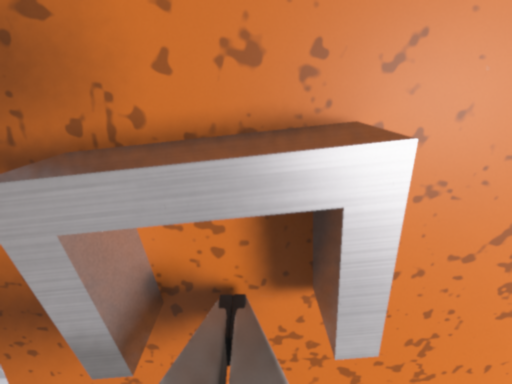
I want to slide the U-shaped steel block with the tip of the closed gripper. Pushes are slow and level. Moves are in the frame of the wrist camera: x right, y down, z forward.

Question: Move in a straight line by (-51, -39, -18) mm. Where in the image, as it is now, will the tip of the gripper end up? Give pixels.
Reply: (106, 234)

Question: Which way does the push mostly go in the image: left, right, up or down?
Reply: left

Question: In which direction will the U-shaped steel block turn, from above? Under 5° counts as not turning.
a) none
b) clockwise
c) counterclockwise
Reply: b
